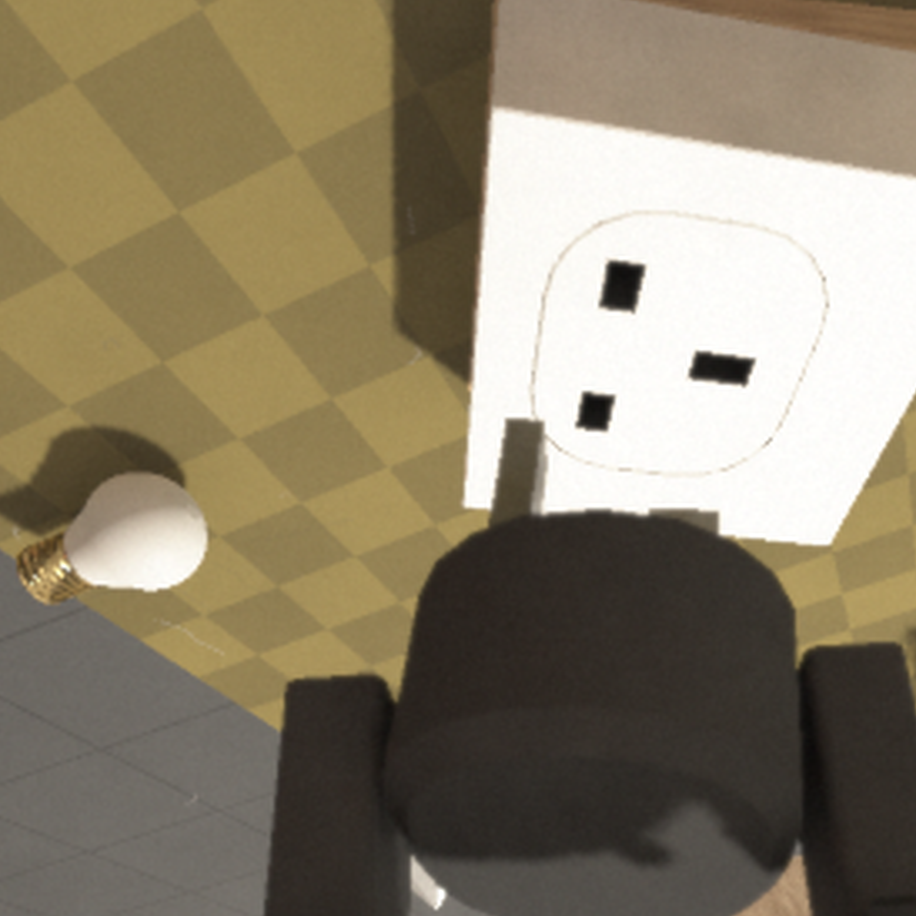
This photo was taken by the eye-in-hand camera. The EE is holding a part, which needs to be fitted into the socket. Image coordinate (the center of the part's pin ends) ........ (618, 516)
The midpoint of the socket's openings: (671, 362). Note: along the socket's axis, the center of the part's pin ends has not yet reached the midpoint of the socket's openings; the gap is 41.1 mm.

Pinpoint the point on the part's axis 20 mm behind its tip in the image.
(607, 656)
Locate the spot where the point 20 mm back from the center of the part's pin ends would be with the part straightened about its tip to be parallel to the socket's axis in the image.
(621, 661)
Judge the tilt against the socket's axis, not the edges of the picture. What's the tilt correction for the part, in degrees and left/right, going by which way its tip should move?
4° left
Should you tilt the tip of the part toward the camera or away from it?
toward
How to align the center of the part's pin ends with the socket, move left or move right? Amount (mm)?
7.6 mm right
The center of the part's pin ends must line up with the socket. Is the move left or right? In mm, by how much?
7.6 mm right
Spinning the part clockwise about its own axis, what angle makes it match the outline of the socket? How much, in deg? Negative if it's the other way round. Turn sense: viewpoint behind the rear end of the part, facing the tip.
+11
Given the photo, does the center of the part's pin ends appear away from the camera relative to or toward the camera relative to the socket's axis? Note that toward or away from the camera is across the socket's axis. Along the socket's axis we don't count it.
toward
